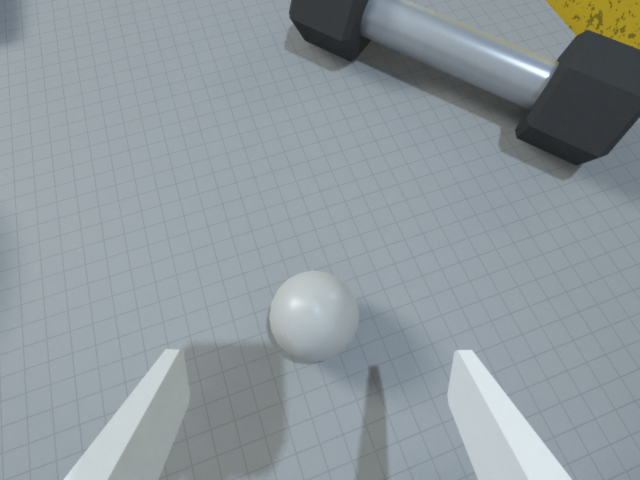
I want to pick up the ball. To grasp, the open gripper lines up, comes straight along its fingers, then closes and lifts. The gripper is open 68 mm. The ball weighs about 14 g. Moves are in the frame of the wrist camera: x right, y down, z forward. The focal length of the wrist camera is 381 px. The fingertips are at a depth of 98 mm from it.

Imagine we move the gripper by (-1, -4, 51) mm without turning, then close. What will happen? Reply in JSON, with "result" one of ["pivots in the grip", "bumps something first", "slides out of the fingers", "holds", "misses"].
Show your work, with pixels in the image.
Open fingertips: (228, 317) and (402, 318)
Their height above the table: 21 mm
Way in: clear.
The fingers overlap it by 14 mm from their tips.
Width at the pads: 34 mm
Once gripped, the pads press on it about 15° from head-on.
Weight: about 14 g
Center of mass: (314, 315)
The pads can hold that.
Answer: {"result": "holds"}
